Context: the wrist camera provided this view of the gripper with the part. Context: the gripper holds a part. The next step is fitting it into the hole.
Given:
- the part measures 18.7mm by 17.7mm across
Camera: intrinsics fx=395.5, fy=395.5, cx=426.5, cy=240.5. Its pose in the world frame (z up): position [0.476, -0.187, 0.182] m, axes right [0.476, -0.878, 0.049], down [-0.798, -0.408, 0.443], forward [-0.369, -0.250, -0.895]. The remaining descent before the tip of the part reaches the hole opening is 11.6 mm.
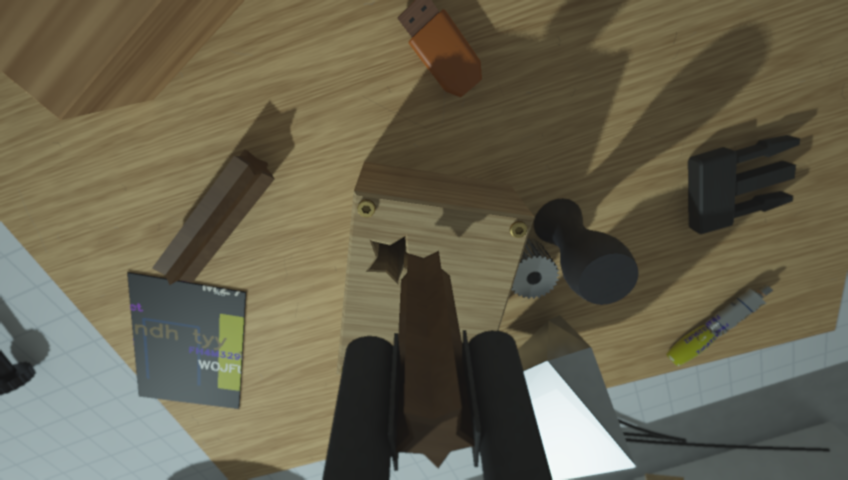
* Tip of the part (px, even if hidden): (424, 269)
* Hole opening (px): (392, 259)
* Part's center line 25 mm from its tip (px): (427, 307)
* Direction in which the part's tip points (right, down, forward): [-0.04, -0.41, 0.91]
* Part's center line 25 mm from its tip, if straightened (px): (428, 309)
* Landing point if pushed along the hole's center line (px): (423, 254)
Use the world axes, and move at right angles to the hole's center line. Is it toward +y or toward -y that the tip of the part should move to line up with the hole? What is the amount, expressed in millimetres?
+y, 10.1 mm
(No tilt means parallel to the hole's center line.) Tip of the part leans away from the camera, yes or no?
Yes
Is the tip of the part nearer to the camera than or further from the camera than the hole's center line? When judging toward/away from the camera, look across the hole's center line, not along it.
Nearer
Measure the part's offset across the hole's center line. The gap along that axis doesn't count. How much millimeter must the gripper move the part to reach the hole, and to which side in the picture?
12.3 mm to the left
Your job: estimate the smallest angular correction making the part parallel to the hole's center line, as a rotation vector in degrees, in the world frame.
[2, -1, 0]
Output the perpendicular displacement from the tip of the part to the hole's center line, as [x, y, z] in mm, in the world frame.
[-7.3, 10.1, 0.0]
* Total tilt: 2 degrees
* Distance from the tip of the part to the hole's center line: 12.5 mm
